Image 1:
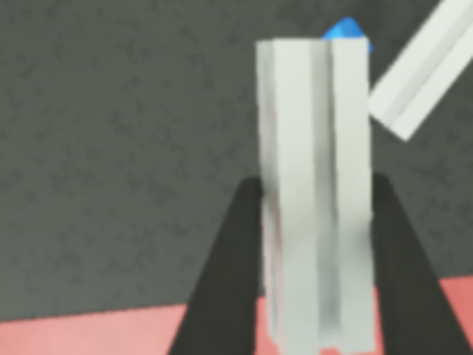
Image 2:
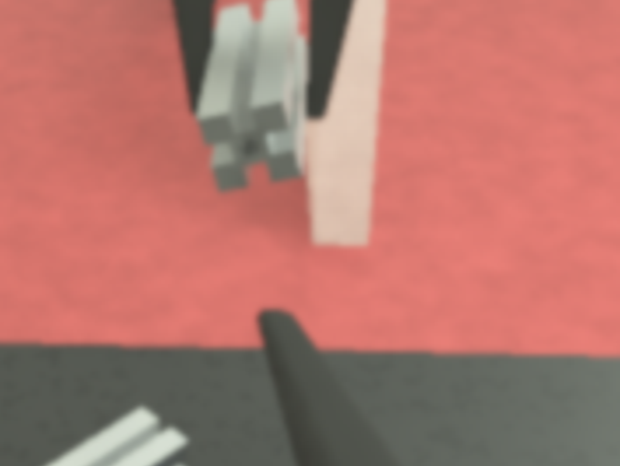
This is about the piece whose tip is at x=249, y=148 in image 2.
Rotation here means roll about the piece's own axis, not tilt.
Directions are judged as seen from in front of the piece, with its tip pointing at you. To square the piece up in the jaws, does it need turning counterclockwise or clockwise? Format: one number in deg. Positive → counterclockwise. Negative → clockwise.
-14

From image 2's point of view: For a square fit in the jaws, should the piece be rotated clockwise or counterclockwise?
Clockwise

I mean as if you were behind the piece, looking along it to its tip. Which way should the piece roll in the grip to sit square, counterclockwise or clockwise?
Counterclockwise
